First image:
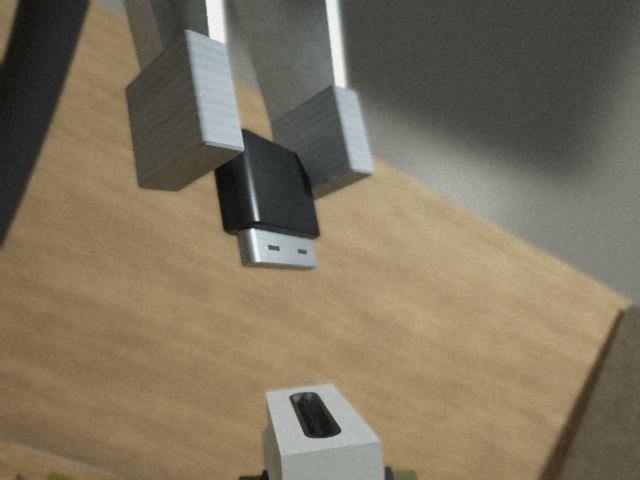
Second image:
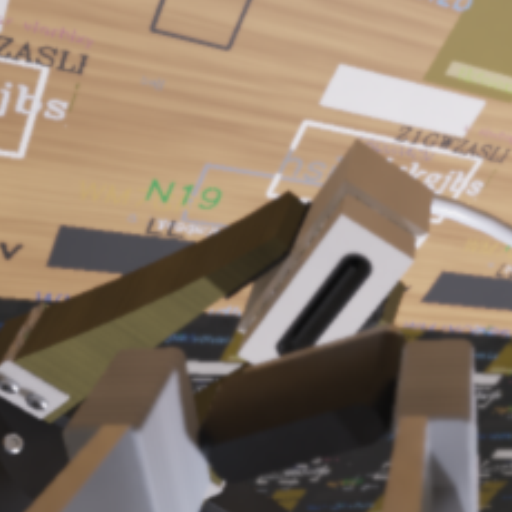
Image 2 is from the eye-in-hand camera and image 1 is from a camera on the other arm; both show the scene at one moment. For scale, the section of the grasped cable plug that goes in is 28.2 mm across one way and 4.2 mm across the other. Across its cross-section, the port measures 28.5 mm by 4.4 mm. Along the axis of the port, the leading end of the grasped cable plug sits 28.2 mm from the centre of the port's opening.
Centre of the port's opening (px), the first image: (312, 411)
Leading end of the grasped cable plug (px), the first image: (283, 267)
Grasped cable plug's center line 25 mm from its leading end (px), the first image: (263, 160)
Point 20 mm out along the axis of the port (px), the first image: (303, 308)
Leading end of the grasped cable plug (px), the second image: (321, 355)
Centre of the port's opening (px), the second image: (322, 309)
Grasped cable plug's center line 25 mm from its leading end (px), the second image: (298, 433)
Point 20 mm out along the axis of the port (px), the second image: (306, 373)
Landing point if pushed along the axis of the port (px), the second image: (343, 264)
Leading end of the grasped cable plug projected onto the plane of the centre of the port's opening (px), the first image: (293, 398)

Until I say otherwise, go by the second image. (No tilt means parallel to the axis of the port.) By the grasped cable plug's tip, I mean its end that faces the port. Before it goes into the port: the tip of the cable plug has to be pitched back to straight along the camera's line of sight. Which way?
Toward the lens

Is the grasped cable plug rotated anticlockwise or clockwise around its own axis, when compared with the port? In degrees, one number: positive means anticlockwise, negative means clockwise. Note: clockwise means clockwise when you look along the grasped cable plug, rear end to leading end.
-35

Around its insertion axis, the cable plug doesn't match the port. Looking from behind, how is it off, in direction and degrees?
Clockwise by 35°

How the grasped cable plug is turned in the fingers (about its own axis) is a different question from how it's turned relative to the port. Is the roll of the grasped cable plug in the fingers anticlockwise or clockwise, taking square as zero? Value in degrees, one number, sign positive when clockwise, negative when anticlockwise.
-16

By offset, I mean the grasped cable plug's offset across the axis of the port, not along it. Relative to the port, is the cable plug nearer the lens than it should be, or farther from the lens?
Nearer

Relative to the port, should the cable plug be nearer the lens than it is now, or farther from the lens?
Farther

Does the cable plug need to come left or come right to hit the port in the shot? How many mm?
Left, 2 mm

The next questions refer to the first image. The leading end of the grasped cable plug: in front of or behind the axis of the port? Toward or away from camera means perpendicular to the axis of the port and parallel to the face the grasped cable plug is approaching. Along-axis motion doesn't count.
Behind

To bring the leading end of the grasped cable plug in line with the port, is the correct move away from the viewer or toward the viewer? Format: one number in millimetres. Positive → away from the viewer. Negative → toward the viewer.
-11
